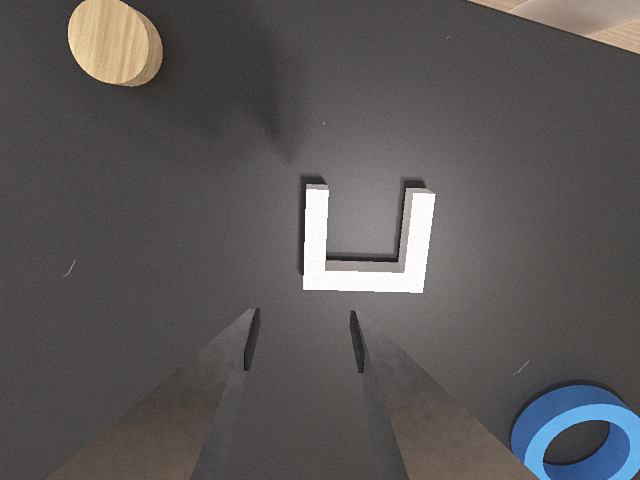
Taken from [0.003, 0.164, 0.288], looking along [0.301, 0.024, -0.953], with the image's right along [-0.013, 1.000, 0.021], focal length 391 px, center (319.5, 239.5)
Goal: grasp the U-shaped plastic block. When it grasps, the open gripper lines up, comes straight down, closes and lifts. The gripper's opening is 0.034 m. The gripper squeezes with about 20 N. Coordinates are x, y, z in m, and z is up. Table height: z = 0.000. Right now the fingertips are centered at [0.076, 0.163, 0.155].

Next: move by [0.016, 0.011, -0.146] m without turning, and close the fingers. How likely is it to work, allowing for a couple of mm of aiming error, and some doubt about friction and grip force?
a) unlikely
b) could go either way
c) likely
c

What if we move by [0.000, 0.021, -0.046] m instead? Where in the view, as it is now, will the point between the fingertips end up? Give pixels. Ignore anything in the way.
[349, 271]

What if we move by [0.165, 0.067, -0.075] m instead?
[403, 477]
